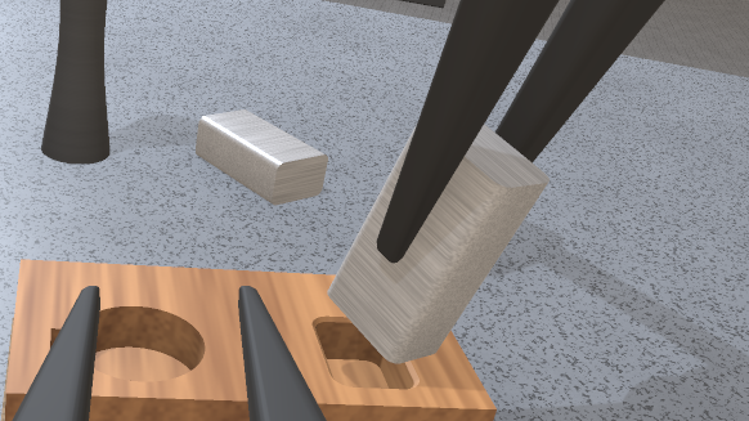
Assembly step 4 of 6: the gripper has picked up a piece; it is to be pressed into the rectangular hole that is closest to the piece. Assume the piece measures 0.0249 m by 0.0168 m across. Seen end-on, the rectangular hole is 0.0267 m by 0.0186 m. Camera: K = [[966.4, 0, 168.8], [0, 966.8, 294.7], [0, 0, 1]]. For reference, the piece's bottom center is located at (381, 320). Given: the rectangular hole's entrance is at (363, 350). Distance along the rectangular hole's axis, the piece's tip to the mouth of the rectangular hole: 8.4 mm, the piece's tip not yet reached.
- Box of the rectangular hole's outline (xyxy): [313, 317, 419, 387]
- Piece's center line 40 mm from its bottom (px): (466, 178)
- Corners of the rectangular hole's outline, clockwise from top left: (313, 317), (387, 321), (419, 387), (337, 384)
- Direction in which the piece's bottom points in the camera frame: [-0.29, 0.74, 0.61]
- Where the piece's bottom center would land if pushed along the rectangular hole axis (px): (373, 350)
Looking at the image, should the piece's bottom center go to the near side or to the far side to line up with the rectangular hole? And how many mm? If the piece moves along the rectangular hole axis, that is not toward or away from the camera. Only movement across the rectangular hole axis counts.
Near side, 1.1 mm
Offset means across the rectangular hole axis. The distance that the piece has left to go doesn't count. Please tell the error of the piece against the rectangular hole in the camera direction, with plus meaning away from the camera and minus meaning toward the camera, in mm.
+1.1 mm
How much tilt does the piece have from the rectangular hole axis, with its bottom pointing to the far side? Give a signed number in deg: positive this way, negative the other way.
4
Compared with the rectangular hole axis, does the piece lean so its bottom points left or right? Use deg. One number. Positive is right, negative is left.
-13
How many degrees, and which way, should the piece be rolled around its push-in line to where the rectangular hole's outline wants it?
29° clockwise.
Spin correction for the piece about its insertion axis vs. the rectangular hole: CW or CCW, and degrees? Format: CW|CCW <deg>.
CW 29
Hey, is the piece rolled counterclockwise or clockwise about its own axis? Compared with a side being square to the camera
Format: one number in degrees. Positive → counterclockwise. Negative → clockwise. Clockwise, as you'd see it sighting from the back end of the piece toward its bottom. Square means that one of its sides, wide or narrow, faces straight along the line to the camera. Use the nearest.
-30
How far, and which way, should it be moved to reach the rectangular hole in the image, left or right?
2.2 mm left
